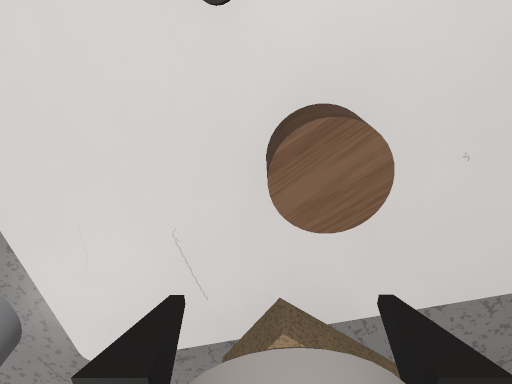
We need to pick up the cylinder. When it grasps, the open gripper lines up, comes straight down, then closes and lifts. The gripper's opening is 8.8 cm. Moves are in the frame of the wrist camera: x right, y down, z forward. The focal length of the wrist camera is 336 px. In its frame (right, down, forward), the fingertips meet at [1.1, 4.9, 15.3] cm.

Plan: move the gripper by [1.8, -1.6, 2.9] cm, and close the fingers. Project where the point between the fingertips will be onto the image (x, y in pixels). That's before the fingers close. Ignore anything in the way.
[310, 253]

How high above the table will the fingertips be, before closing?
1.6 cm

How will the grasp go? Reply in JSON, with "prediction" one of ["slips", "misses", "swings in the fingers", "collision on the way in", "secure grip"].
{"prediction": "misses"}

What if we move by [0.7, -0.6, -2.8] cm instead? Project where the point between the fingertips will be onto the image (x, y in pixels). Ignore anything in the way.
[305, 307]
